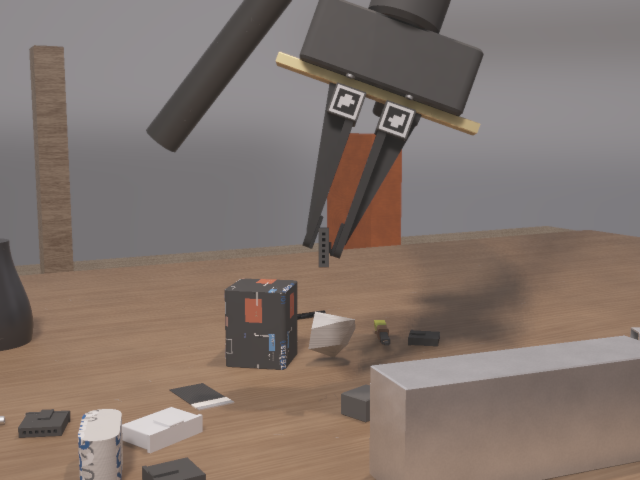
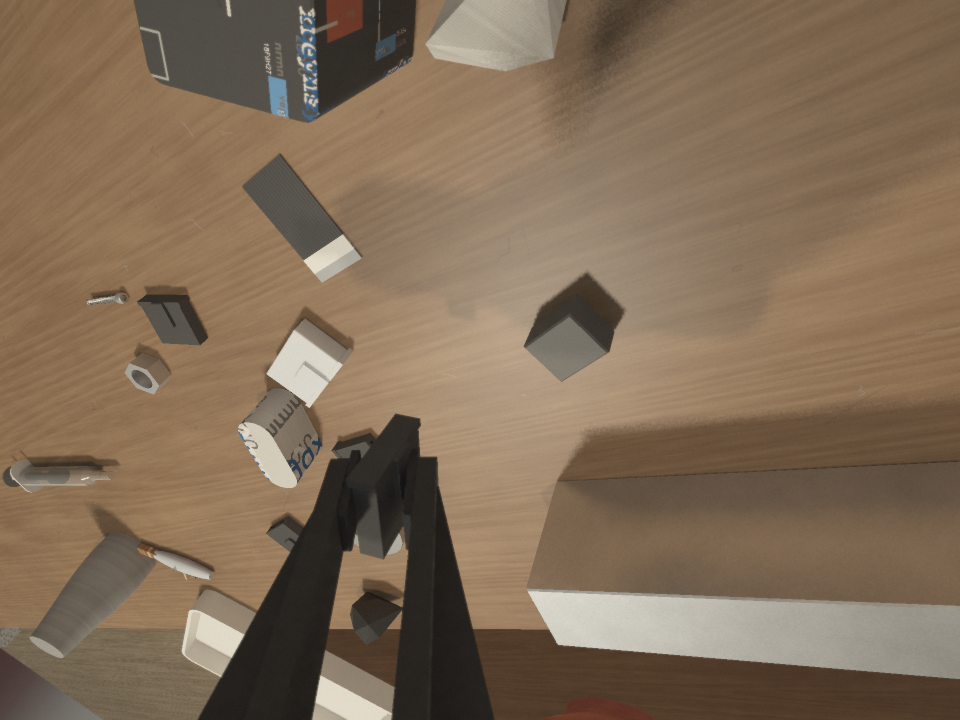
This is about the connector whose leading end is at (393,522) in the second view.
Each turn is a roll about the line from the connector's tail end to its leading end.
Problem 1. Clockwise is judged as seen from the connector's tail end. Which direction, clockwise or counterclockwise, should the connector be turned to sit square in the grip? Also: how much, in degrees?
Counterclockwise, 20°

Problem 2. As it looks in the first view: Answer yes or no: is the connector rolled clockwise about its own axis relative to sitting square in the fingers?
No

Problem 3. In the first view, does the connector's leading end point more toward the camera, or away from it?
Toward
